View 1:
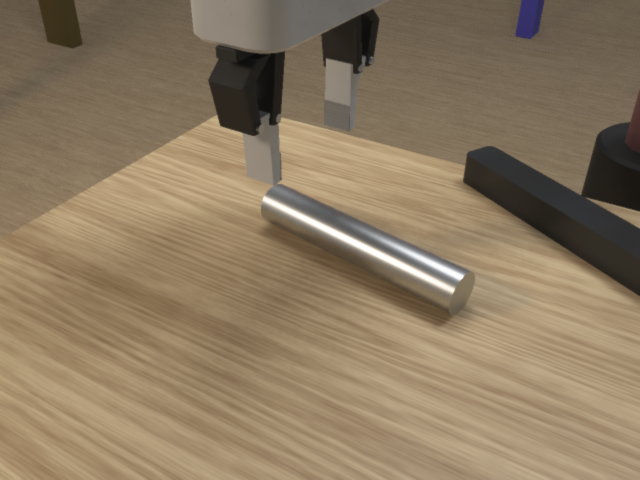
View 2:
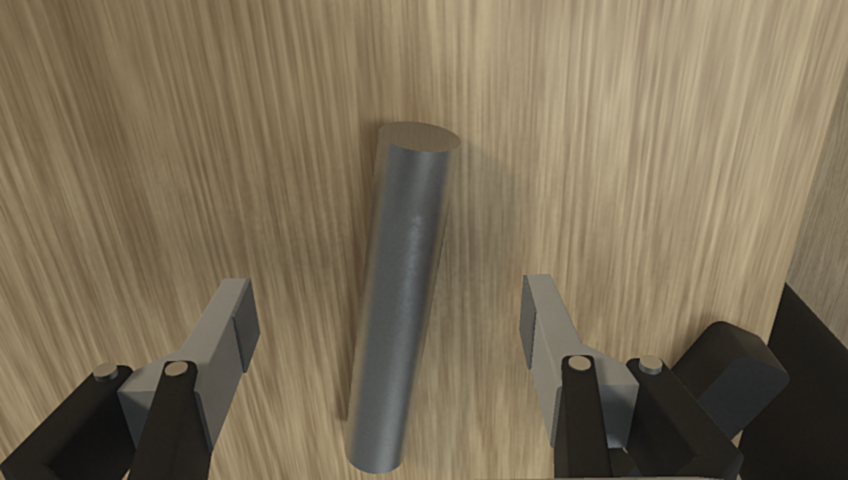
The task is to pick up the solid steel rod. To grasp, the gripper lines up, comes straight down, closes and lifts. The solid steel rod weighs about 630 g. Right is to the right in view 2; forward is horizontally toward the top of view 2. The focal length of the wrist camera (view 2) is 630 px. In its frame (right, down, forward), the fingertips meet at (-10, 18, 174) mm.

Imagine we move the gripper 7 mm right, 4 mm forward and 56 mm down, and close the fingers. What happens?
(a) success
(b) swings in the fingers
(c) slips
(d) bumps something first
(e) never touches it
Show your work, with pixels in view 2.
Open fingertips: (310, 203) and (518, 201)
Their height above the table: 9 mm
Way in: clear.
The fingers overlap it by 18 mm from their tips.
Width at the pads: 29 mm
Once gripped, the pads press on it about 10° from head-on.
Weight: about 630 g
Center of mass: (394, 315), 46 mm horizontally from the middle of where it's gripped
That's more twist than the pads can resist.
Answer: b

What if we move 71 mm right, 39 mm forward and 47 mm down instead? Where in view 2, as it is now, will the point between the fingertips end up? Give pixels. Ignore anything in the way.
(619, 113)

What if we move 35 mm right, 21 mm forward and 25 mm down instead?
(509, 194)

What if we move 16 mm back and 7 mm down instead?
(391, 335)

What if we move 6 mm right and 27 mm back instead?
(411, 378)

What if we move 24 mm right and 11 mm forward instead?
(478, 270)

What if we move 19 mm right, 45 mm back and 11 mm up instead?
(456, 450)

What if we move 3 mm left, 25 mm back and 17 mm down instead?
(382, 338)
